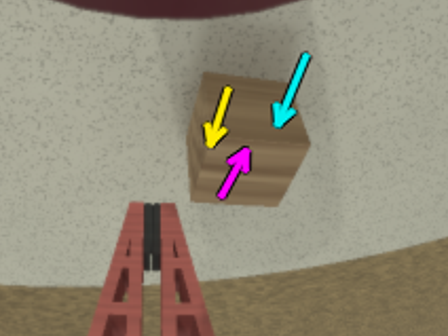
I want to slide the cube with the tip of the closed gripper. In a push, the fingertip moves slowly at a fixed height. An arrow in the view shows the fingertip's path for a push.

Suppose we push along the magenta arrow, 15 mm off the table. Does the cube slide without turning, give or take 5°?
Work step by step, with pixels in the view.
The push goes from (221, 195) to (246, 151).
In the view, it goes mostly up.
The center of mass is at (241, 140). Projected to the push's height, it's at (240, 133).
The push's line passes right of the center of mass.
Pushing up, right of the center of mass, turns it counterclockwise.
Answer: No.
